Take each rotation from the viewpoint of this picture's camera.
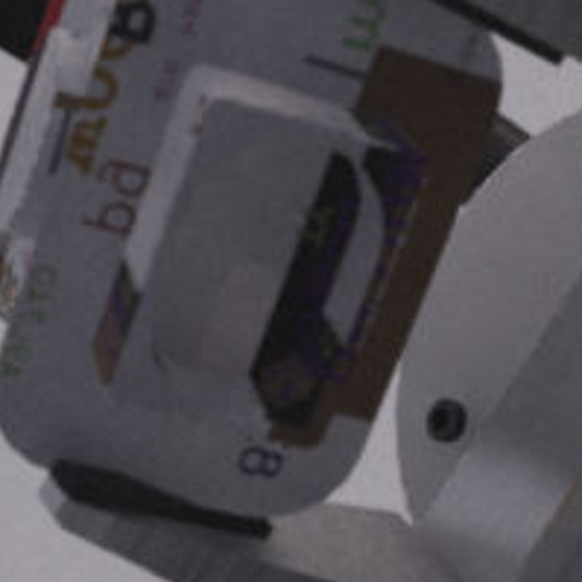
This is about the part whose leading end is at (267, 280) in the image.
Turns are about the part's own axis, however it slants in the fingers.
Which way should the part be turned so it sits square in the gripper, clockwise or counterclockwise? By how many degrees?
Clockwise, 11 deg
